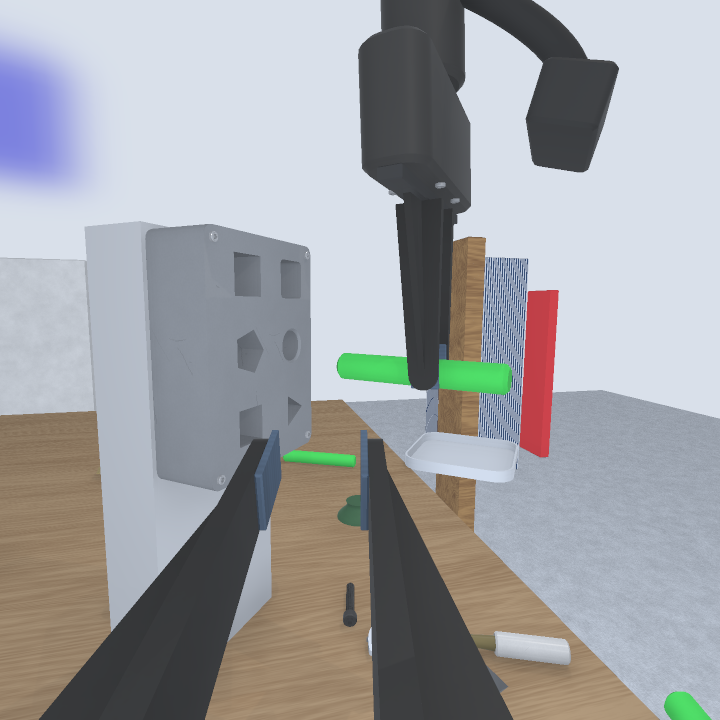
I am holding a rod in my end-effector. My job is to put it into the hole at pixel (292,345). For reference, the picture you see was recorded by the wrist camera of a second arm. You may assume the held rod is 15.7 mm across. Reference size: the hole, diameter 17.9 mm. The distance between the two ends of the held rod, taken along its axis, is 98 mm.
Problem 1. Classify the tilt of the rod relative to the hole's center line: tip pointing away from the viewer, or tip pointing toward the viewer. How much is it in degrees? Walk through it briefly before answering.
Tip at (341, 365)
50 mm back along its center line: (419, 372)
If it were straight, that would be at (421, 371)
The difference has a component of 2.1 px toward the viewer
At about 0.49 px/mm, that's 2.1 / 0.49 = 4.3 mm
Its tail end leans asin(4.3 / 50) = 5° that way, so its tip points away from the viewer
Answer: away, 5°
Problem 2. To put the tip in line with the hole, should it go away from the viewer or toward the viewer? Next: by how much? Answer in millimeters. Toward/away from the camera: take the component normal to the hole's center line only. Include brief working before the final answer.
Tip at (341, 365), hole at (292, 345)
Gap along the axis ≈ 24.8 mm
Pushed straight in, it lands at (306, 363)
Its miss has a component of 15.3 px away from the viewer
Scale that way ≈ 0.86 px/mm
Offset = 15.3 / 0.86 = 17.8 mm
Answer: toward, 17.8 mm
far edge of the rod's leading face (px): (346, 365)
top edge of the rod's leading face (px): (342, 355)
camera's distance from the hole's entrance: 26.3 cm
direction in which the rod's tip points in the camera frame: [-0.87, -0.06, 0.48]
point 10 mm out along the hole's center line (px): (306, 346)
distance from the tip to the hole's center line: 20.4 mm
